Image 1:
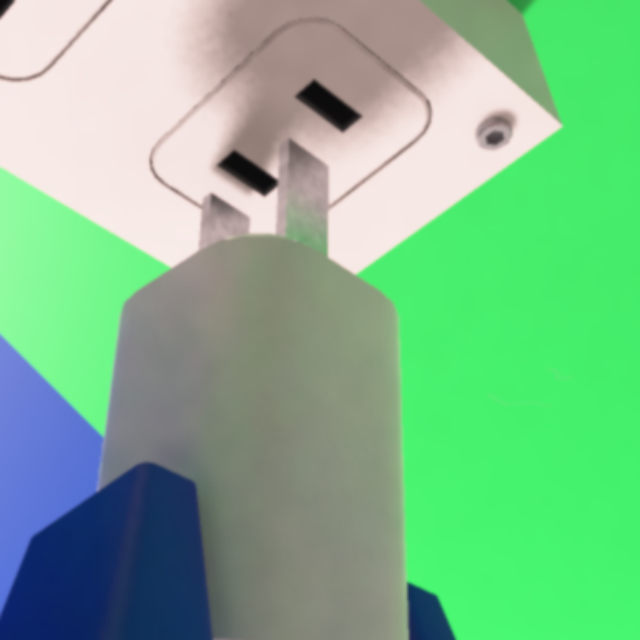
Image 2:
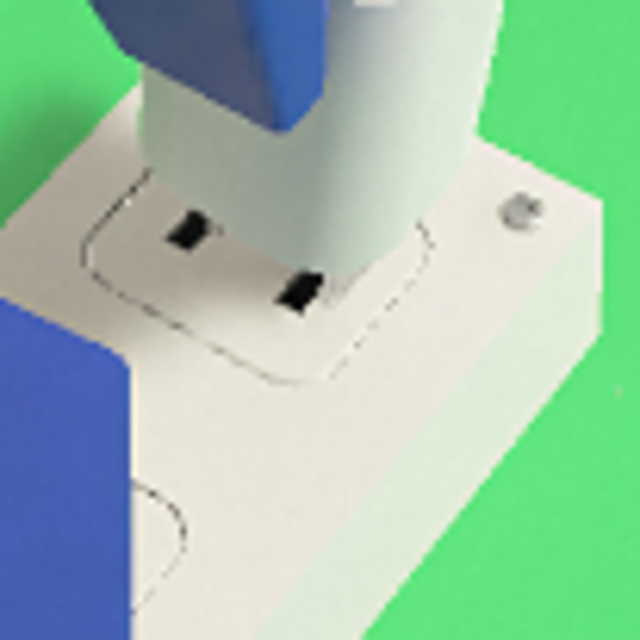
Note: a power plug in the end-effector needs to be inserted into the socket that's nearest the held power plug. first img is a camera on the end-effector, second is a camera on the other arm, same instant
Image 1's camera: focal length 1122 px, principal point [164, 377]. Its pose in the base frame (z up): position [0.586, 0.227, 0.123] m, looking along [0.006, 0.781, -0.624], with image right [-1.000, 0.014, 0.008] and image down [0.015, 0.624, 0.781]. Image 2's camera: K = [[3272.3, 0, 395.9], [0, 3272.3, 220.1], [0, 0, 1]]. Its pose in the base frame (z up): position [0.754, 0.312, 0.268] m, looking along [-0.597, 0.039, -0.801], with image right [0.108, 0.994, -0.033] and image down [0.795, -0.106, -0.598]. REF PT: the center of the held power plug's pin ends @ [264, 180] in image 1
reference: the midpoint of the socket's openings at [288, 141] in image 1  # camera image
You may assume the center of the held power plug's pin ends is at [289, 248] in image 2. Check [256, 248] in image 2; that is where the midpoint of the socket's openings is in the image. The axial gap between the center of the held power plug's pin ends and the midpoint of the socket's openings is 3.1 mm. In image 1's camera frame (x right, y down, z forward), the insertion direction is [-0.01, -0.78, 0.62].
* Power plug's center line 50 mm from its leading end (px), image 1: [243, 595]
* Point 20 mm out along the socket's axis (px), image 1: [303, 267]
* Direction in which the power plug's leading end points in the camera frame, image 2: [-0.10, 0.53, 0.84]
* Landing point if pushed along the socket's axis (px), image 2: [290, 268]
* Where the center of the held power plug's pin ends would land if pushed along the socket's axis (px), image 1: [262, 161]
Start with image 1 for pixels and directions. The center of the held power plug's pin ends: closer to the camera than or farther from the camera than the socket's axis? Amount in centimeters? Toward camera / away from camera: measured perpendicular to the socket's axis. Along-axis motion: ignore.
Farther, 0.3 cm
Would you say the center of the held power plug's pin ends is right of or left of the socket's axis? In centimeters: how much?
Left, 0.3 cm
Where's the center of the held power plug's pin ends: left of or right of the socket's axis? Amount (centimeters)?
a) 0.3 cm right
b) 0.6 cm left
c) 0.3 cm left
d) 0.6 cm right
c
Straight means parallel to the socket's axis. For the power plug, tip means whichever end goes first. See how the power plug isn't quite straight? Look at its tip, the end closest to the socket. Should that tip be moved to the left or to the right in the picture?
Left
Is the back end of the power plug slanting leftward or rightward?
It slants leftward.
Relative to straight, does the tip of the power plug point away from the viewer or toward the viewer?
toward
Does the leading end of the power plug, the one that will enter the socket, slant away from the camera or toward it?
toward
